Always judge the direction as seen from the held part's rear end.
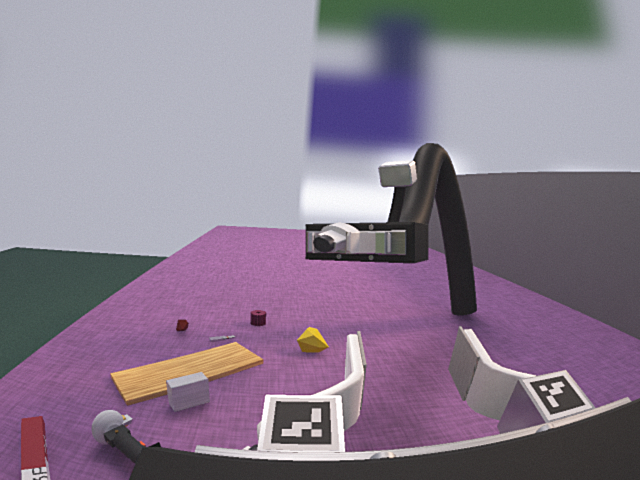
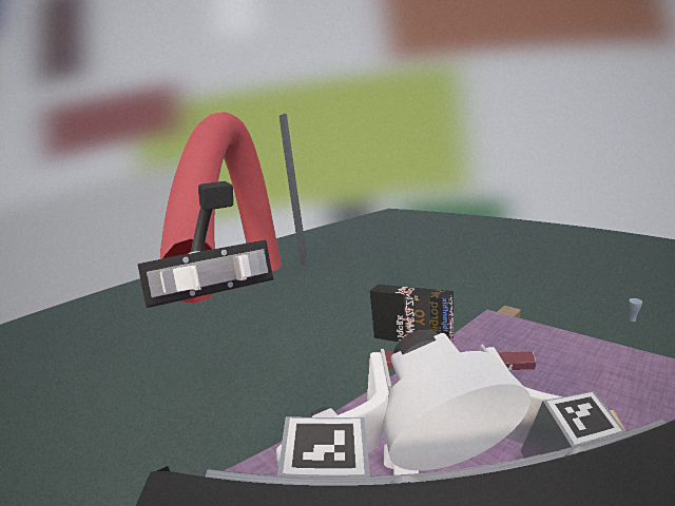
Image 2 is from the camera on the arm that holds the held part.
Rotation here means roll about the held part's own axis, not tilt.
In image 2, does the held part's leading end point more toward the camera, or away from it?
away
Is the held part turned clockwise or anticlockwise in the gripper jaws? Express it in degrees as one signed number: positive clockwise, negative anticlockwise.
-24
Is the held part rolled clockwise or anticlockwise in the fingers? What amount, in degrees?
24° anticlockwise
